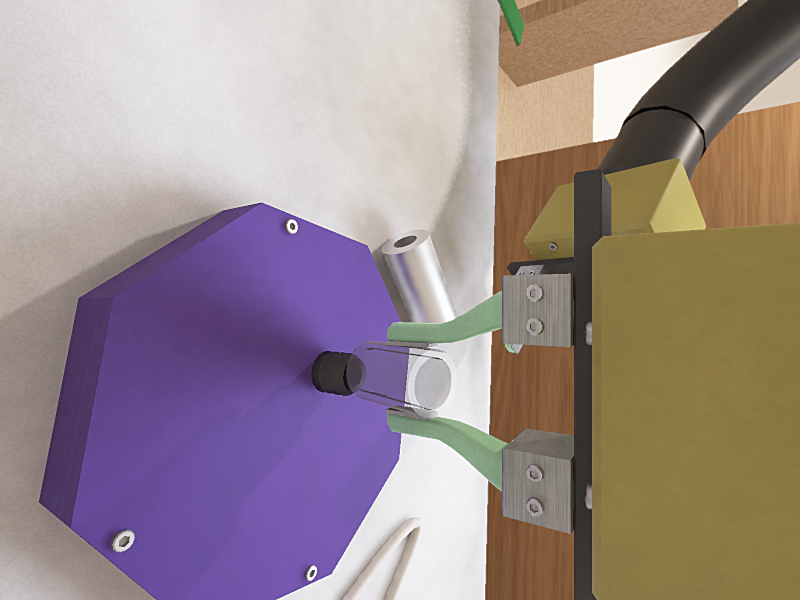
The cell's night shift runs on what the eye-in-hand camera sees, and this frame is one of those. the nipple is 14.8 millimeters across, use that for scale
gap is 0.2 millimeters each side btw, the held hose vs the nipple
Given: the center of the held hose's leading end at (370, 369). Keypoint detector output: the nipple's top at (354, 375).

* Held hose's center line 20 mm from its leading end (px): (409, 378)
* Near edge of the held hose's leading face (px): (346, 366)
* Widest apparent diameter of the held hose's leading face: 59 px
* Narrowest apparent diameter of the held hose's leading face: 46 px
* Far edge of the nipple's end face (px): (365, 376)
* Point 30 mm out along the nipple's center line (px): (429, 385)
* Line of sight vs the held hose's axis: 37.7 degrees
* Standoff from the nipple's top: 4 mm
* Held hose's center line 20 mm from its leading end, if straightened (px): (419, 375)
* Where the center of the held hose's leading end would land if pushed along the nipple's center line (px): (362, 368)

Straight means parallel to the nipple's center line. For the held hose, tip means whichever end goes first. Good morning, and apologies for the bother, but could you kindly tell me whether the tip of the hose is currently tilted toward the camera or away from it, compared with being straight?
Away

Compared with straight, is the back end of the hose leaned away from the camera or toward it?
Toward the camera

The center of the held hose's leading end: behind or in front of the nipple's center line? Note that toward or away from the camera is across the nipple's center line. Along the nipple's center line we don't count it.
Behind

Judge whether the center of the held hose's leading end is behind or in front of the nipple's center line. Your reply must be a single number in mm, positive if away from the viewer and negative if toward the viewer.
3

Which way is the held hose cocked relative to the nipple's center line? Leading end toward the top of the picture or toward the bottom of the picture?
Up

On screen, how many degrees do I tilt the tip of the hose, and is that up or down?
3.4°, down

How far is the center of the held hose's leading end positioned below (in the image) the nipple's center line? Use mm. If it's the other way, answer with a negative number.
-2

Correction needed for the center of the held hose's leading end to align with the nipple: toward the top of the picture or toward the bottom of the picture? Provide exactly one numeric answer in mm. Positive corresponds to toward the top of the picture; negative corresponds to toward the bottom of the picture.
-2
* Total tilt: 13.4 degrees
